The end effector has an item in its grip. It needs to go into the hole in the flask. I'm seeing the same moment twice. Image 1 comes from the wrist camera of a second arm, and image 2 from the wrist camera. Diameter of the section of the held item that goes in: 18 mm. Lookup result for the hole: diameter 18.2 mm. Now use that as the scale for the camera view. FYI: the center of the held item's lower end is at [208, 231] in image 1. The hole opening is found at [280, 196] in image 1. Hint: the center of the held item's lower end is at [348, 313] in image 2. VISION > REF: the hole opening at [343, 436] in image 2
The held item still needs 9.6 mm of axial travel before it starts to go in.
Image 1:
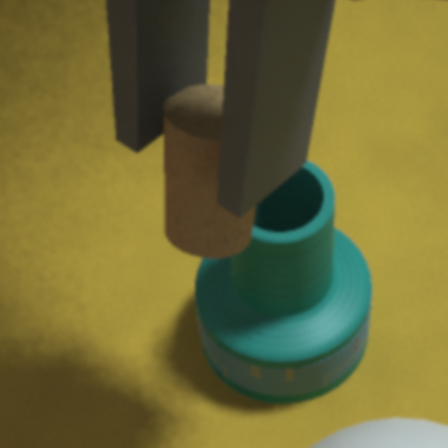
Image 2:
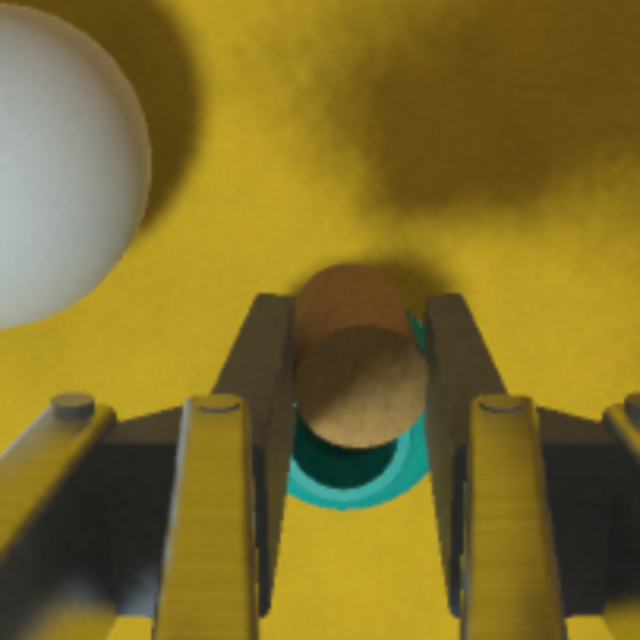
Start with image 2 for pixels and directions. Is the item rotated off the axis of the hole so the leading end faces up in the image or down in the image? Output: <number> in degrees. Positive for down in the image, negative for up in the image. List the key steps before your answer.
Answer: Leading end at [348, 313]
20 mm back along its center line: [358, 369]
If it were straight, that would be at [346, 327]
The difference has a component of 43.0 px down in the image
At about 7.01 px/mm, that's 43.0 / 7.01 = 6.1 mm
Its rear end leans asin(6.1 / 20) = 18° that way, so its leading end points up in the image
Answer: -18
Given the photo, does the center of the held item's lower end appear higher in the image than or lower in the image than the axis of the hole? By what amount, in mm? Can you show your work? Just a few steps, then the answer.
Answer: Leading end at [348, 313], hole at [343, 436]
Gap along the axis ≈ 9.6 mm
Pushed straight in, it lands at [348, 308]
Its miss has a component of 128.0 px up in the image
Scale that way ≈ 6.04 px/mm
Offset = 128.0 / 6.04 = 21.2 mm
Answer: Higher, 21.2 mm
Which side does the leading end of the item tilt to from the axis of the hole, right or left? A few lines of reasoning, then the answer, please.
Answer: Leading end at [348, 313]
20 mm back along its center line: [358, 369]
If it were straight, that would be at [346, 327]
The difference has a component of 11.9 px right
At about 7.07 px/mm, that's 11.9 / 7.07 = 1.7 mm
Its rear end leans asin(1.7 / 20) = 5° that way, so its leading end points left
Answer: Left
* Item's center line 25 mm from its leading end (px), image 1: [216, 114]
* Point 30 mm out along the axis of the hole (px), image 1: [276, 89]
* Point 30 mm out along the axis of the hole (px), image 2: [340, 475]
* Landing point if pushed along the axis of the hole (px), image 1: [211, 261]
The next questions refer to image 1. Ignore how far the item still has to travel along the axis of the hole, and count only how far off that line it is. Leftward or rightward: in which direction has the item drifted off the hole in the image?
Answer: Leftward
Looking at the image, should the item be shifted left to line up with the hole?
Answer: No
